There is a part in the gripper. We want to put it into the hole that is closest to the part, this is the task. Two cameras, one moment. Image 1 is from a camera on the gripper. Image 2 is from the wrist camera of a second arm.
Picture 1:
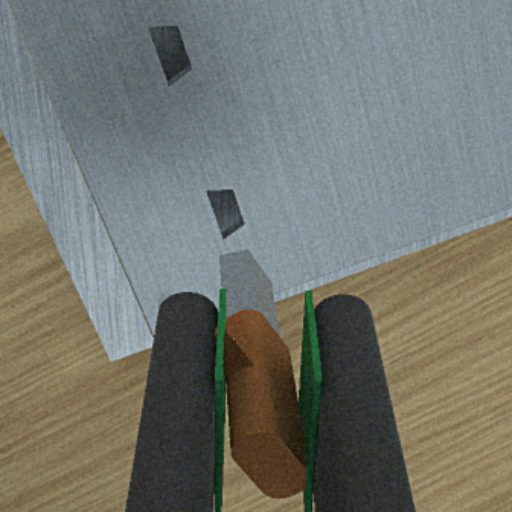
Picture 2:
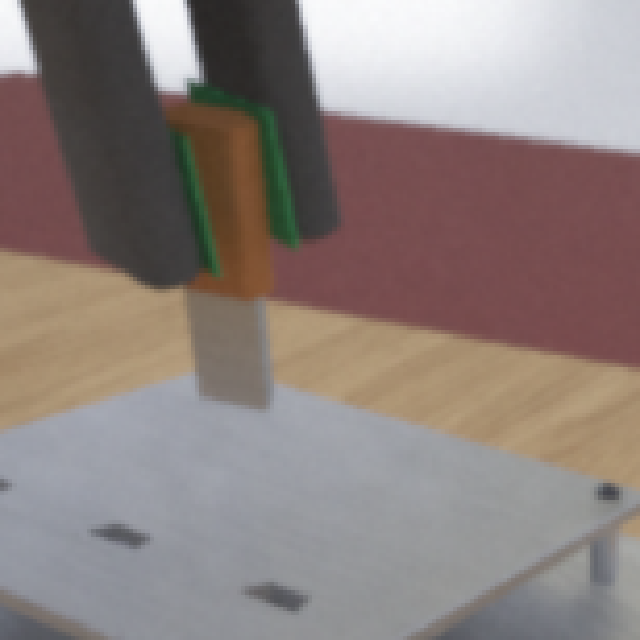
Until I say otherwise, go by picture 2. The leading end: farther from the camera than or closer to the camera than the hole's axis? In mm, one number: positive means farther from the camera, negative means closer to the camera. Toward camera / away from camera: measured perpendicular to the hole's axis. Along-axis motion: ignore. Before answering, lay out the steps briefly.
Picture 2: leading end at x=242, y=397, hole at x=278, y=595
Picture 1: leading end at x=248, y=271, hole at x=227, y=211
Let g be the gap along the axis, d the offset away from picture 2's camera, and s the offset to the right in picture 2
s ≈ -3.1 mm
In picture 2 it looks 27.2 mm out along the axis: 0.89 g + 0.45 d = 27.2
In picture 1 it looks 9.9 mm out along the axis: 0.47 g - 0.62 d + 0.62 s = 9.9
Solving: g = 29.1 mm, d = 3.0 mm
So: 3.0
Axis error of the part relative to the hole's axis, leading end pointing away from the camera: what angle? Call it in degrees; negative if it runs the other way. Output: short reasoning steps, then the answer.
If it were straight, the part would be seen about 71° from end-on
It's seen about 62° from end-on
Its rear end leans 71 - 62 = 9° closer to the camera, so its leading end points farther from the camera
So: 9
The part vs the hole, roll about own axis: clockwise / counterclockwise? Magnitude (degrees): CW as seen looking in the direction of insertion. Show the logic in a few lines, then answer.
Across its leading end, its midline runs from x=210, y=390 to x=274, y=404
Matched to the hole, that would run from x=216, y=387 to x=268, y=408
So it's rolled about 14° counterclockwise
So: 14° counterclockwise
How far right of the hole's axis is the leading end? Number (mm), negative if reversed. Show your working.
Leading end at x=242, y=397, hole at x=278, y=595
Gap along the axis ≈ 29.0 mm
Pushed straight in, it lands at x=256, y=588
Its miss has a component of 22.1 px left
Scale that way ≈ 7.09 px/mm
Offset = 22.1 / 7.09 = 3.1 mm
So: -3.1
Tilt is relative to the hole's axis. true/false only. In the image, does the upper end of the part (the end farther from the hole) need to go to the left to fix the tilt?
false
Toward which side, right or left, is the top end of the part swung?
left
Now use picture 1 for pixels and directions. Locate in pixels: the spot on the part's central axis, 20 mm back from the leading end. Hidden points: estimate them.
x=258, y=360
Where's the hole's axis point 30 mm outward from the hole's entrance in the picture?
x=258, y=294
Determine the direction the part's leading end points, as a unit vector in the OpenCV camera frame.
[-0.08, -0.52, 0.85]
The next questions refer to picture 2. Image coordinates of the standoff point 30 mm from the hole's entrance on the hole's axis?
x=266, y=397
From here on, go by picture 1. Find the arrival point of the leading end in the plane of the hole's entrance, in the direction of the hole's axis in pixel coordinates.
x=219, y=193
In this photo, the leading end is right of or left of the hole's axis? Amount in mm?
0.2 mm left
